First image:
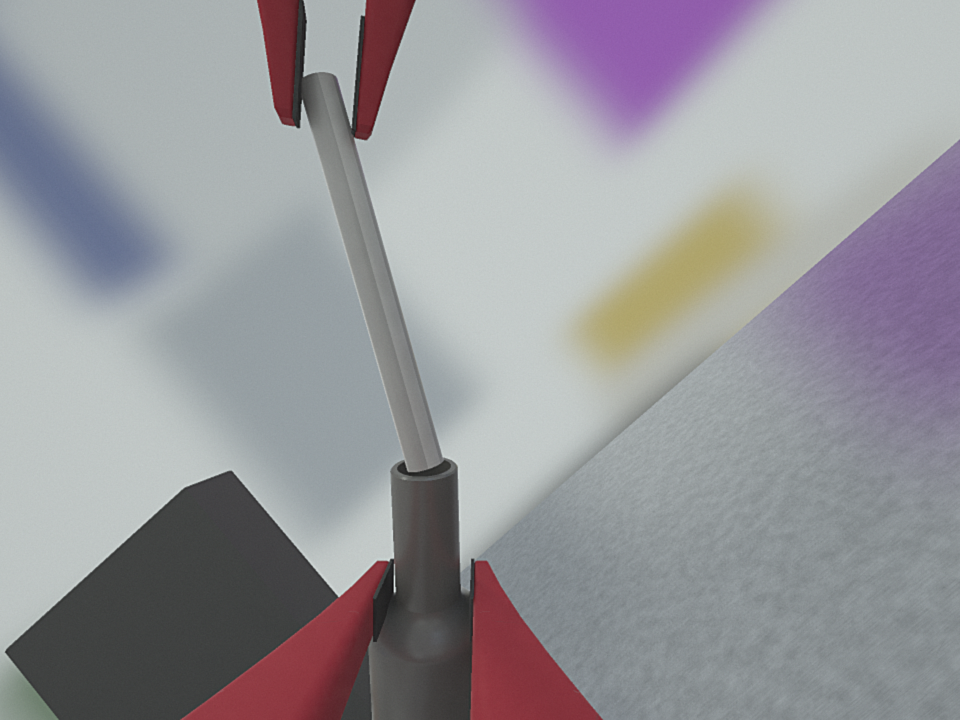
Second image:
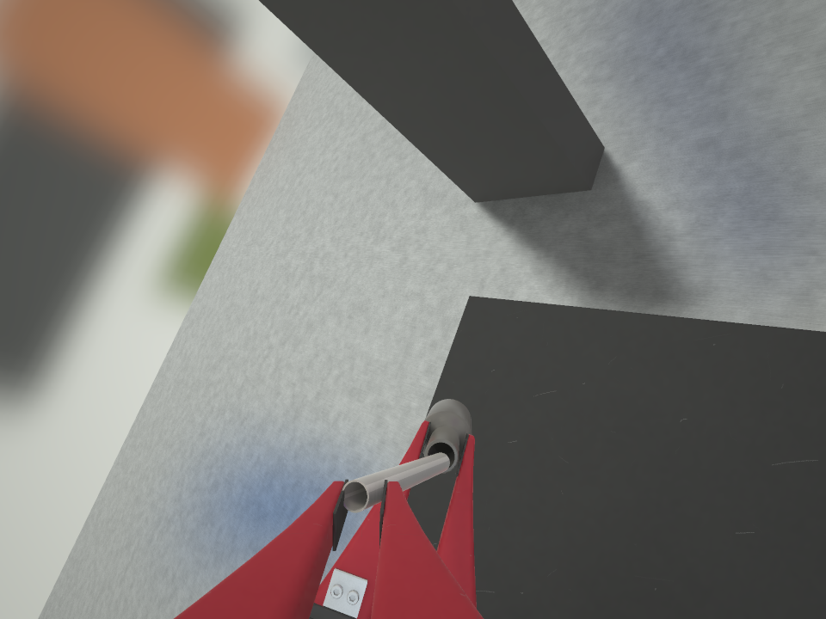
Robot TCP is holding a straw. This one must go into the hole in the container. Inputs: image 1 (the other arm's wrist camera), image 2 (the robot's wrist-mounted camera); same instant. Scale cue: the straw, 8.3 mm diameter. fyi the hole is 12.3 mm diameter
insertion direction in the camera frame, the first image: [0.02, 0.99, 0.14]
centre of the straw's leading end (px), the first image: (425, 465)

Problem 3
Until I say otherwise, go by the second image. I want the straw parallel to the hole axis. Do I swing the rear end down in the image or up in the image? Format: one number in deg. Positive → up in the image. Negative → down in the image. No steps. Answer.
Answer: -8
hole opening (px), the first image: (424, 466)
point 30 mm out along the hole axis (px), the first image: (419, 335)
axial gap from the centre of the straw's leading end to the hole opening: 1 mm
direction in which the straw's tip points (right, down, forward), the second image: [0.33, 0.21, 0.92]
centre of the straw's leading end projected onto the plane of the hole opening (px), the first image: (425, 470)
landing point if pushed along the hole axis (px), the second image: (441, 461)

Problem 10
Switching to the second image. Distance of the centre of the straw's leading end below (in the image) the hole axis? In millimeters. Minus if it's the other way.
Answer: 2

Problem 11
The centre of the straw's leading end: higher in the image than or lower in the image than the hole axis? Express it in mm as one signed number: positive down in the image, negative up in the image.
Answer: 2
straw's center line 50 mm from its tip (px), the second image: (401, 478)
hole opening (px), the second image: (441, 456)
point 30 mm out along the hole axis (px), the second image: (436, 475)
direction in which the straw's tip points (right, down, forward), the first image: [0.26, 0.96, 0.07]
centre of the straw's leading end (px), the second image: (440, 462)
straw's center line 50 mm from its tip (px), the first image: (363, 244)

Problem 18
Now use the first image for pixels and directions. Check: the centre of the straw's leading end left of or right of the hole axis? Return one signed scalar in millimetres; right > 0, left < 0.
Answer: 0
